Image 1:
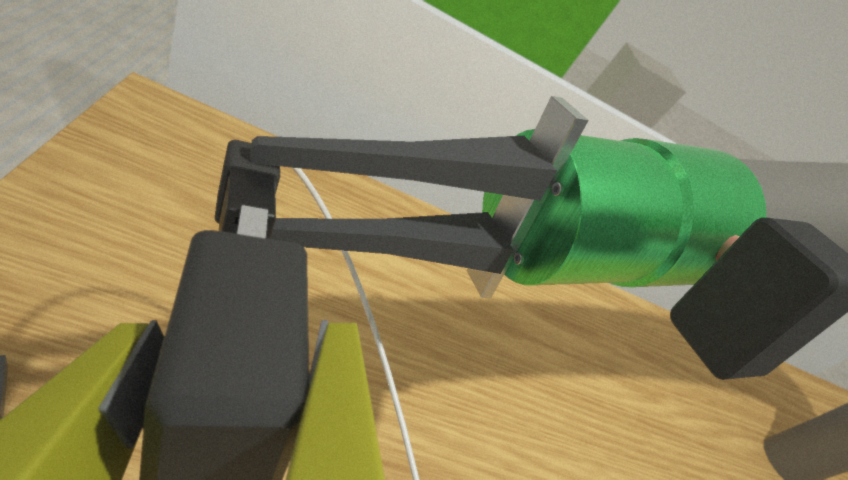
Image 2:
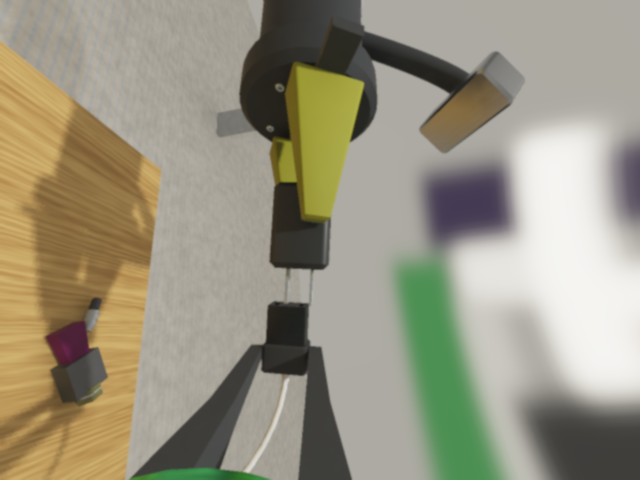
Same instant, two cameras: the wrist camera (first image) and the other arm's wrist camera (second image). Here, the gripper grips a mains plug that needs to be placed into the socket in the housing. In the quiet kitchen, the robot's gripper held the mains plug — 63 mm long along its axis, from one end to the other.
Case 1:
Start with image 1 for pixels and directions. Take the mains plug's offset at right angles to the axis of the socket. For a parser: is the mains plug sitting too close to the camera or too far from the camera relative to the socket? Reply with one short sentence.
It is too close to the camera.

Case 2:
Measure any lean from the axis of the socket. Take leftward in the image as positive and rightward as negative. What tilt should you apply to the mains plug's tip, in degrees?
3°

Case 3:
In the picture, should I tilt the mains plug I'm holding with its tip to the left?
Yes

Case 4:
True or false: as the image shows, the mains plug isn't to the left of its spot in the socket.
True

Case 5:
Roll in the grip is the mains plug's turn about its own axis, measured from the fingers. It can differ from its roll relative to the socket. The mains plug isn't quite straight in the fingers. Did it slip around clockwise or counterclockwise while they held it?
It slipped around clockwise, 21 degrees.

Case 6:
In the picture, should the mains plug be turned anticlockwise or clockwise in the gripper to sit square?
anticlockwise
